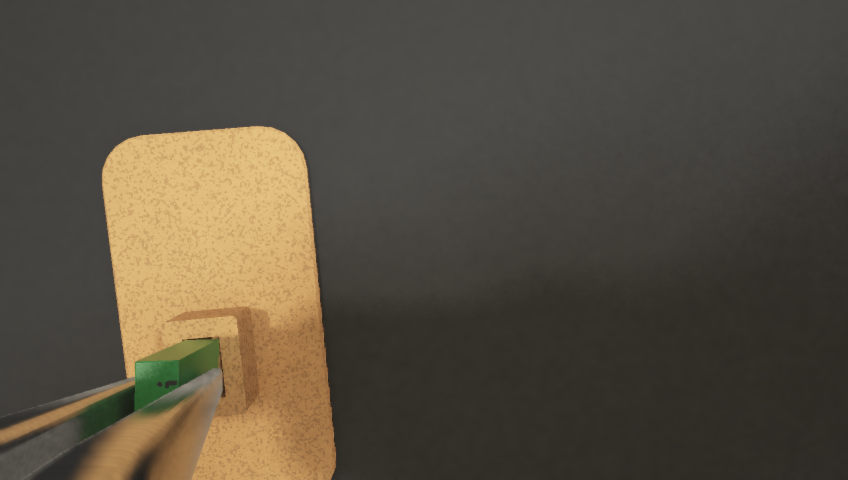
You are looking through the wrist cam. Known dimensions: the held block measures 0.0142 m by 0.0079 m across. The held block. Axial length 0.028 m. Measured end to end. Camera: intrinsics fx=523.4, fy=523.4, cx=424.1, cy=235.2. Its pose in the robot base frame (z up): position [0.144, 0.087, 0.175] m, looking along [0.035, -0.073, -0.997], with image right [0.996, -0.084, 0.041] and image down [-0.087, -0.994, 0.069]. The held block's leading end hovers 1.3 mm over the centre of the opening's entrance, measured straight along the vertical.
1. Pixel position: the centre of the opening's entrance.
[204, 368]
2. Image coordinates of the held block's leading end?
[202, 369]
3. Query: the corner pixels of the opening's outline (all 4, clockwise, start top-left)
[182, 339], [218, 336], [226, 397], [189, 400]
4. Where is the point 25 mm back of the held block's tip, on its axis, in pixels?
[163, 394]
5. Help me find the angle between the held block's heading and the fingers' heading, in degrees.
8°
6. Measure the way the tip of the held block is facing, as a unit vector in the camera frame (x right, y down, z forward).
[-0.12, 0.05, 0.99]
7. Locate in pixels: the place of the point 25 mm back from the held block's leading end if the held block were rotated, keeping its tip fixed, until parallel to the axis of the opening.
[152, 410]
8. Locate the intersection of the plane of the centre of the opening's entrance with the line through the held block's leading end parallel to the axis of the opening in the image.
[204, 367]
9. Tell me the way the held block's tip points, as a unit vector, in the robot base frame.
[-0.09, -0.12, -0.99]
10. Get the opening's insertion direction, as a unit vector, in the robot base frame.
[0.00, 0.00, -1.00]
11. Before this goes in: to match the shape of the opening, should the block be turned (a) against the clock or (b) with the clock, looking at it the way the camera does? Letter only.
a
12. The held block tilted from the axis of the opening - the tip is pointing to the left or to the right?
Left
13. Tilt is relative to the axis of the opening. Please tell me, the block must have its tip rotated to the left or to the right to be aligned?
To the right.
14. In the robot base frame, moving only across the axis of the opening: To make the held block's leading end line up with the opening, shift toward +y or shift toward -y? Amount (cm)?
-y, 0.03 cm
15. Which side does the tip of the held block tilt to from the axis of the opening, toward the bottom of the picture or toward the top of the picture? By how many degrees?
Down, 7°
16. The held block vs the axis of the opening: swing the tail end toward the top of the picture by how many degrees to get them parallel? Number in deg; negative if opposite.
-7
